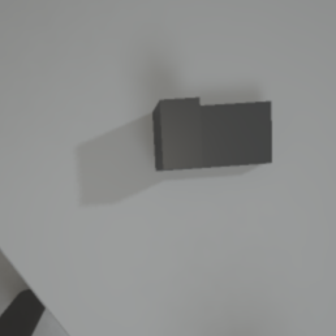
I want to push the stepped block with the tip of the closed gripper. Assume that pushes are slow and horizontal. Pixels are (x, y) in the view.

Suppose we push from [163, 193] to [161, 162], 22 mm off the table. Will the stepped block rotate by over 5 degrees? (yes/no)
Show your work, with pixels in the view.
In the view, it goes mostly up.
The center of mass is at [199, 136].
The push's line passes left of the center of mass.
Pushing up, left of the center of mass, turns it clockwise.
Answer: yes
